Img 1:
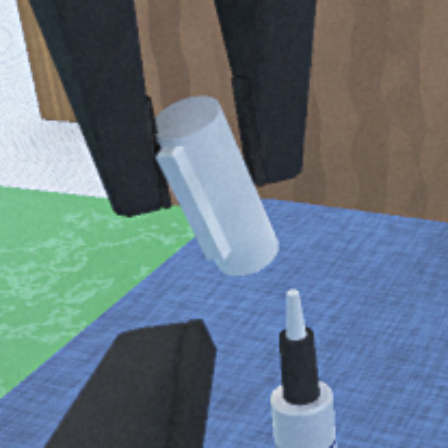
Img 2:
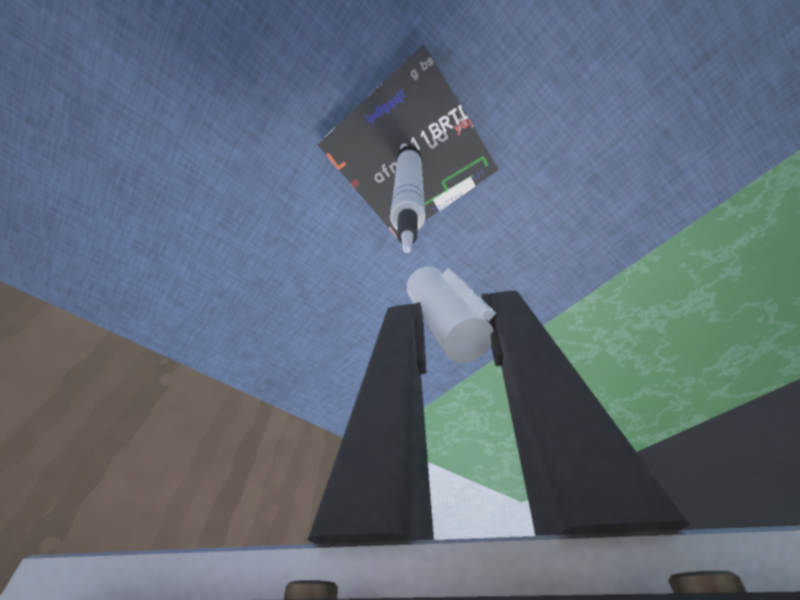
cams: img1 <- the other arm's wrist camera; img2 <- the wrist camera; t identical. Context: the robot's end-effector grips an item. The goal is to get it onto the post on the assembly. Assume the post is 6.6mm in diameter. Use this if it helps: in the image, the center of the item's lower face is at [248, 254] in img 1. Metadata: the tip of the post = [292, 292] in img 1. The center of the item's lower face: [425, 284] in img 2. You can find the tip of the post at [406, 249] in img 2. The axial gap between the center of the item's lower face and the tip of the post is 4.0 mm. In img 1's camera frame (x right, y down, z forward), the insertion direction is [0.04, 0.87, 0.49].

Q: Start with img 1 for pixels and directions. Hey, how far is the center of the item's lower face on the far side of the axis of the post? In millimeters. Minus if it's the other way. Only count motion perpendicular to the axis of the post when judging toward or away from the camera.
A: 7.3
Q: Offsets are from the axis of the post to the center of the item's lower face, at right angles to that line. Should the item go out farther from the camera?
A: No
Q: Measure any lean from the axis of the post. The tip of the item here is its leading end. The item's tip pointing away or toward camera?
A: away
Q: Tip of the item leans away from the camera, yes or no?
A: Yes
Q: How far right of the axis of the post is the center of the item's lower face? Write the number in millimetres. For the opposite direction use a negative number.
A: -6.6
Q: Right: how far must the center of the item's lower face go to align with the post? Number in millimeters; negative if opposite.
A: 6.6
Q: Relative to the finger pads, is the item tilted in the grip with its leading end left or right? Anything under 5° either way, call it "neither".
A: Right
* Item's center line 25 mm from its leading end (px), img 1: [193, 134]
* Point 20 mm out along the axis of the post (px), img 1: [283, 179]
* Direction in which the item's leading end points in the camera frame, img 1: [0.25, 0.70, 0.67]
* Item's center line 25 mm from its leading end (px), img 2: [462, 333]
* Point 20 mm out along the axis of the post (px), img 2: [405, 293]
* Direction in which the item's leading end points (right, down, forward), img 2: [-0.25, -0.44, 0.86]
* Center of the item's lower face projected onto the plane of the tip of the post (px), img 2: [425, 276]
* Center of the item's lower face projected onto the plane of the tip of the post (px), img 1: [250, 275]
